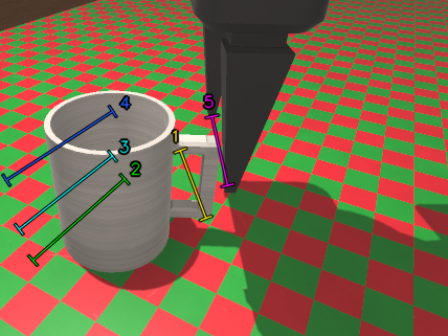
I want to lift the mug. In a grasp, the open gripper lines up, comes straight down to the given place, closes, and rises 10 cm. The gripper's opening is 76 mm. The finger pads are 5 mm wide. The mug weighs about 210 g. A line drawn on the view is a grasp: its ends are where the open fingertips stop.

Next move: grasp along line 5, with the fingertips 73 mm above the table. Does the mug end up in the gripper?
Yes
